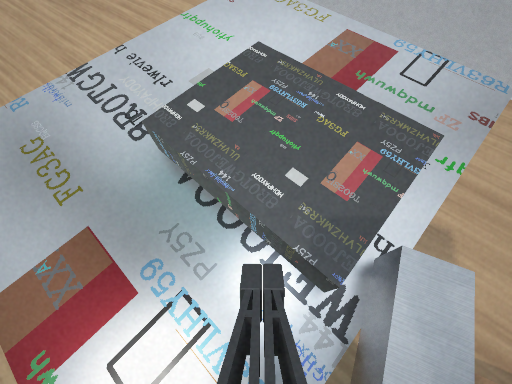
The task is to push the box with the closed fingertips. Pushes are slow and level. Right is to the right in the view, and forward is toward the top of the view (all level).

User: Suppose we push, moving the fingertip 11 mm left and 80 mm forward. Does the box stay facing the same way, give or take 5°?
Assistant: No.
